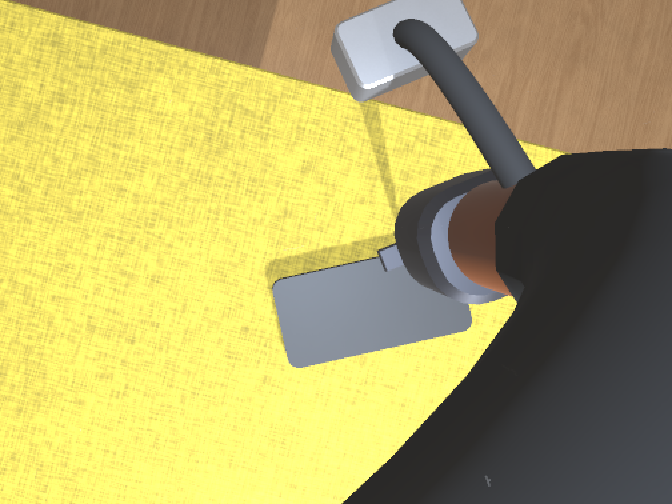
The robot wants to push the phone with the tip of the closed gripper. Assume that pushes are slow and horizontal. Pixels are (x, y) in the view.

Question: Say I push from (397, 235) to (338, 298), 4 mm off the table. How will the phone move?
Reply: It slides, and turns counterclockwise by about 15° (seen from above).
